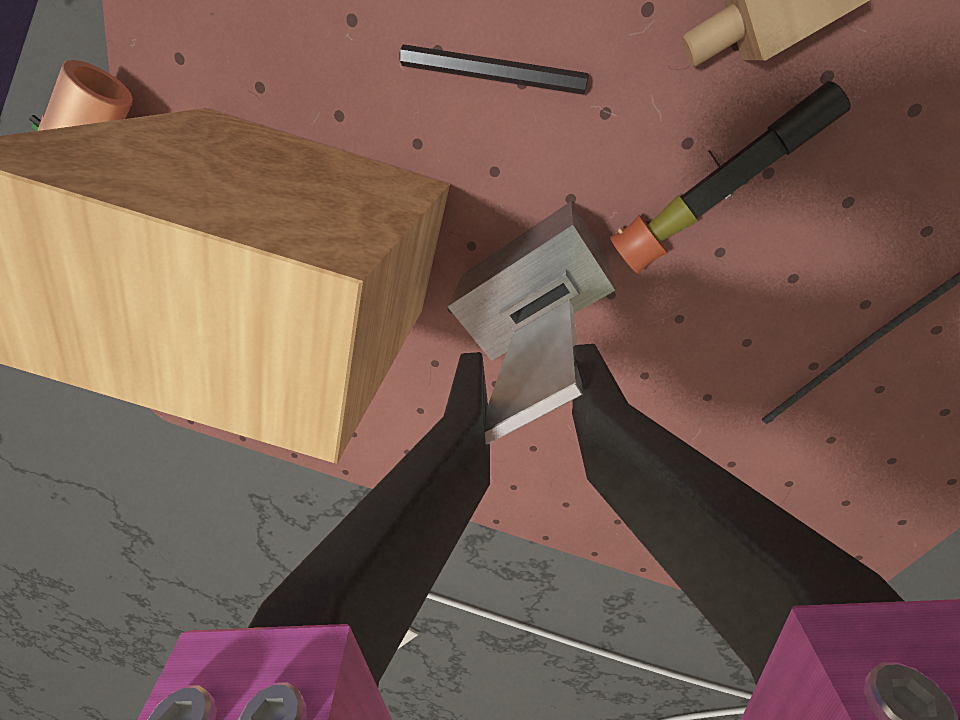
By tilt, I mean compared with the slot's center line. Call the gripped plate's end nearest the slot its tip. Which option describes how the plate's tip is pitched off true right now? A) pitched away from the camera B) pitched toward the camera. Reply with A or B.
A
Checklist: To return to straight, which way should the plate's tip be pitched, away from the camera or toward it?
The tip should be pitched 13.0° toward the camera.
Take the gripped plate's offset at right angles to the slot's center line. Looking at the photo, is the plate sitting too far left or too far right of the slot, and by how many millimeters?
Too far right, 1 mm
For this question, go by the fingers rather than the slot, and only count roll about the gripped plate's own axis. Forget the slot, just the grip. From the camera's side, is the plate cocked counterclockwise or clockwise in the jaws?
counterclockwise
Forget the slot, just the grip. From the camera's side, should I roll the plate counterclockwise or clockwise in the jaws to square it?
clockwise
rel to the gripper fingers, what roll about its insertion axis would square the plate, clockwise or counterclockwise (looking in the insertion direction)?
clockwise
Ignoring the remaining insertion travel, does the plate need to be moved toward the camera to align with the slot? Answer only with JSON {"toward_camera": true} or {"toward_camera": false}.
{"toward_camera": false}
